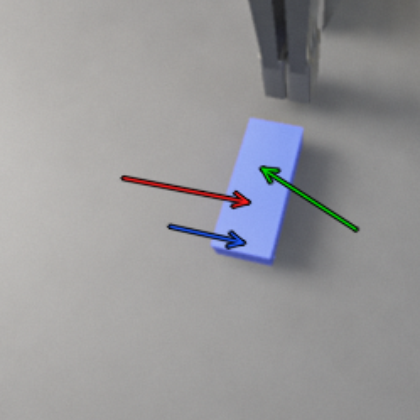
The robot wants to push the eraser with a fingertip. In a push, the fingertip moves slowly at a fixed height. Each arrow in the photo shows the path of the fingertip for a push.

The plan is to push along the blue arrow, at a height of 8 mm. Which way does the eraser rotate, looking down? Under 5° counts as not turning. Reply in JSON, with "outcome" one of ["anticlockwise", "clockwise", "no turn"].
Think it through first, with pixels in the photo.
The push goes from (170, 226) to (242, 242).
In the photo, it goes mostly right.
The center of mass is at (261, 189).
The push's line passes below the center of mass.
Pushing right, below the center of mass, turns it counterclockwise.
Answer: {"outcome": "anticlockwise"}
